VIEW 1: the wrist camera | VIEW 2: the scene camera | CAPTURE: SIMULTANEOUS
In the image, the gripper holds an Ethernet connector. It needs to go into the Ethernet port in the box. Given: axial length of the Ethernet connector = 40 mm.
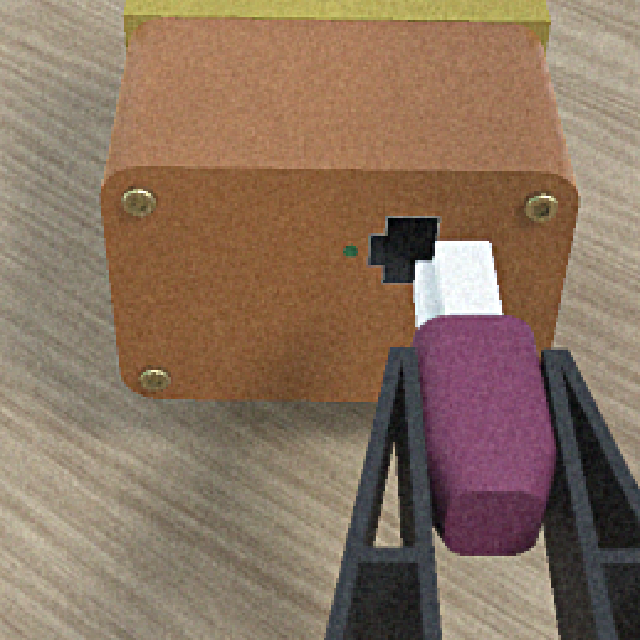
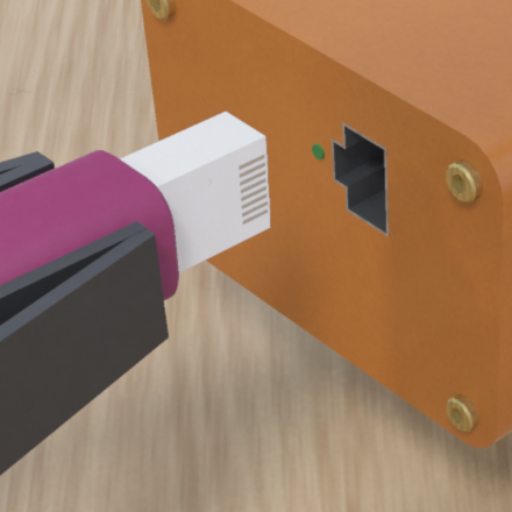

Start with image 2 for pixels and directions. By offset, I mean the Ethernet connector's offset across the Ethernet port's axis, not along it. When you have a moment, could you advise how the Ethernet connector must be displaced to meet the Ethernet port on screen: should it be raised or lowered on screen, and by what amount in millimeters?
Lowered, 7.1 mm

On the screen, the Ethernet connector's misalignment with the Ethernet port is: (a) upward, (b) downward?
(a) upward

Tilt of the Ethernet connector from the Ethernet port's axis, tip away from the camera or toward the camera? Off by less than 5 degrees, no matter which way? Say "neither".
neither

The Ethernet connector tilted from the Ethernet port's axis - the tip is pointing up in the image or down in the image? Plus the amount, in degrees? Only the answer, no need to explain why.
Down, 1.0 degrees

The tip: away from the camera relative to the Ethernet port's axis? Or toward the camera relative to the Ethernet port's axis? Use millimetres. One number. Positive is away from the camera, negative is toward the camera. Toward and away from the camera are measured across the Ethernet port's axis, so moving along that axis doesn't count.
-11.5
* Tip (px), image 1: (458, 275)
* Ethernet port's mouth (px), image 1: (410, 250)
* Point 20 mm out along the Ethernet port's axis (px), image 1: (418, 349)
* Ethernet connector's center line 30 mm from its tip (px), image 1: (483, 453)
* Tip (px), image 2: (250, 169)
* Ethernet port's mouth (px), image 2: (366, 180)
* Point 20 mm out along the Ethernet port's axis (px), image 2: (236, 248)
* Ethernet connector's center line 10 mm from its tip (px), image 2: (176, 204)
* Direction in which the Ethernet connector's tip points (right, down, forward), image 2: [0.71, -0.45, 0.54]
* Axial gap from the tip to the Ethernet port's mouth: 20.0 mm
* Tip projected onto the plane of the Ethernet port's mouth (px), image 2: (386, 100)
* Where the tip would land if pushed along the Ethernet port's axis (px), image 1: (446, 179)

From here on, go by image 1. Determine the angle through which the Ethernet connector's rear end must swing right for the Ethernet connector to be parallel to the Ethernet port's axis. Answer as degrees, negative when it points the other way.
-0.5
